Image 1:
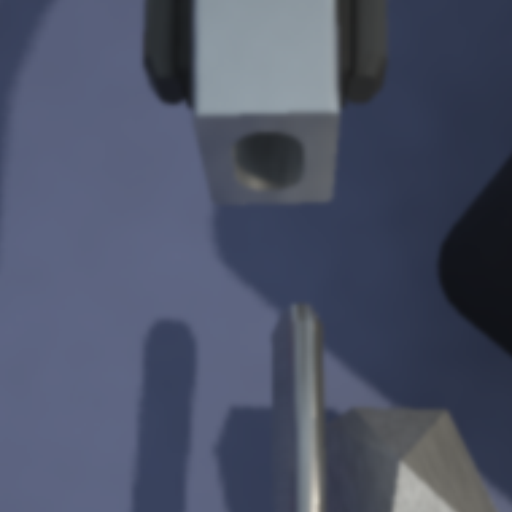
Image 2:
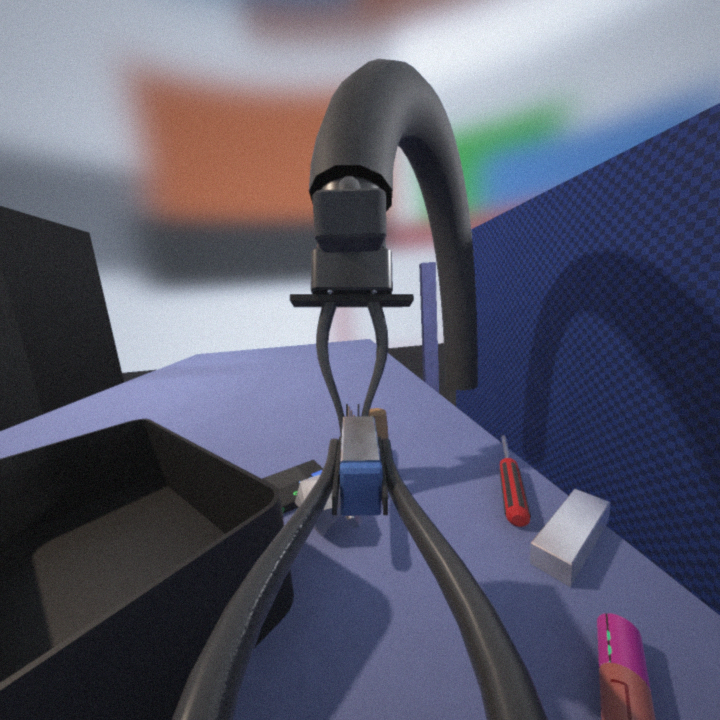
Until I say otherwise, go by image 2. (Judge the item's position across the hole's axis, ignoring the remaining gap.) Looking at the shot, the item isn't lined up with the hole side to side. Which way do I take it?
Right
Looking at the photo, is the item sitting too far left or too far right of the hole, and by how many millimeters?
Too far left, 3.7 mm
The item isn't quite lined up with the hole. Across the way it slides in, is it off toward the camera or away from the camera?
away
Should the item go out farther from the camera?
No
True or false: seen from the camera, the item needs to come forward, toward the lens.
True
